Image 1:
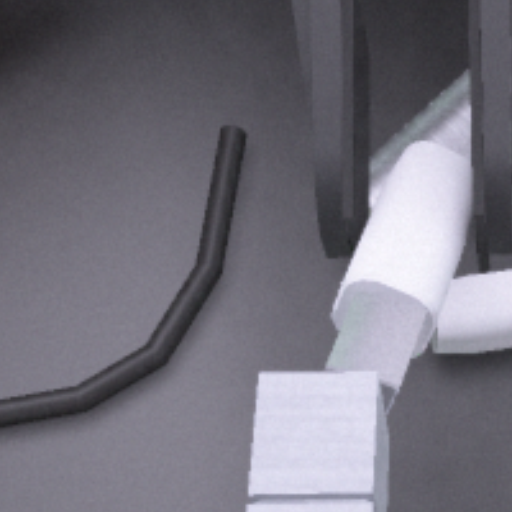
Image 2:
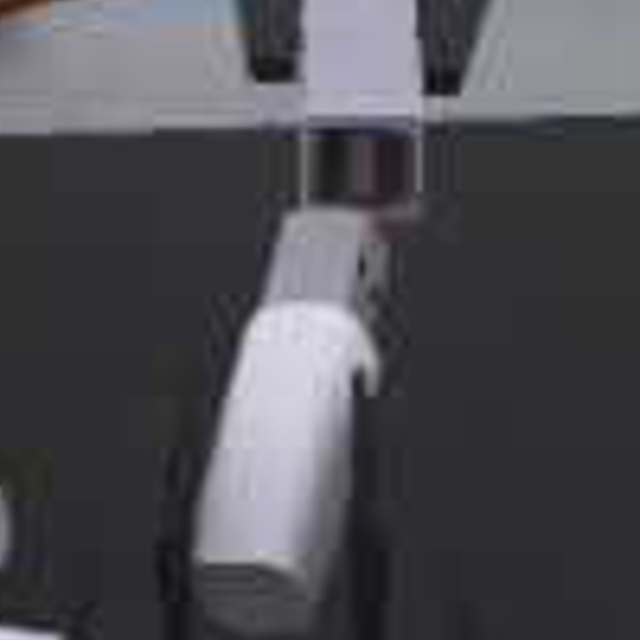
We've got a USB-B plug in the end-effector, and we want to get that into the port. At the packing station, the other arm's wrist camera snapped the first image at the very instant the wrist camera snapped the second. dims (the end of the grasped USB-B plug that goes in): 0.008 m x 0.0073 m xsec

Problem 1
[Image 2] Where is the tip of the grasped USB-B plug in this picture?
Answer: (341, 236)
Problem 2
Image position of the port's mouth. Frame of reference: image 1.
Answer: (326, 407)
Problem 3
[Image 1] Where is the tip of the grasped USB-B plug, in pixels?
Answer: (352, 400)
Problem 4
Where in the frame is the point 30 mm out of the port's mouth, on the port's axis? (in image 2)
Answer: (370, 397)
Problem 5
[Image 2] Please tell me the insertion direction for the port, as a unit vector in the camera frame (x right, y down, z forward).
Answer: [0.02, -0.49, 0.87]
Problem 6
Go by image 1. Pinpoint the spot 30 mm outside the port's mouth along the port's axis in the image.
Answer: (341, 169)
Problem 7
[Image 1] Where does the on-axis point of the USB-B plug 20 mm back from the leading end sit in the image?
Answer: (401, 272)
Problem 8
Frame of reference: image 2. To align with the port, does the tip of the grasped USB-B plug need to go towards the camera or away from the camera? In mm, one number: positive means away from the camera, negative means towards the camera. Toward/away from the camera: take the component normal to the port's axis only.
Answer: -5
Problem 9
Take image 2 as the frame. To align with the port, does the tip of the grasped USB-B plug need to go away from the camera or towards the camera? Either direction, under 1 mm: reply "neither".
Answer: towards
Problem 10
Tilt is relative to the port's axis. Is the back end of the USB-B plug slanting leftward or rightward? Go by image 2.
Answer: It slants leftward.
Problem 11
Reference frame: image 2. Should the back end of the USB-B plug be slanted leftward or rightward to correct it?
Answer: It should be slanted rightward.
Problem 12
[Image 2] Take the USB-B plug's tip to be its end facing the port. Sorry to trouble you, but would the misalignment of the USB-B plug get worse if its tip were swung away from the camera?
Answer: No
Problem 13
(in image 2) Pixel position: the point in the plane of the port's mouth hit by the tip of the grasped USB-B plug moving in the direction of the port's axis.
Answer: (340, 208)
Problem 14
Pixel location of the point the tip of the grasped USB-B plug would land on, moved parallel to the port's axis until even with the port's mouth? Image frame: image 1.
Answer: (351, 434)
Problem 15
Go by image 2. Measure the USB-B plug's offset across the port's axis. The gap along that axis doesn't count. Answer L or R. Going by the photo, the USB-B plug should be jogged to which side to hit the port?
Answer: R
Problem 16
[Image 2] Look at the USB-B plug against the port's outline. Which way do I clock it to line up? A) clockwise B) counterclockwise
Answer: A
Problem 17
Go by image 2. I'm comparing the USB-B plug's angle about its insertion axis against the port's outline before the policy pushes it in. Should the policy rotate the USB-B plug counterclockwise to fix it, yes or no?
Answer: No.
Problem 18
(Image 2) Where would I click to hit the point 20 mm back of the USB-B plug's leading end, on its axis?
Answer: (295, 418)
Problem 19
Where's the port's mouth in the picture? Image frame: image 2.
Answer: (361, 167)
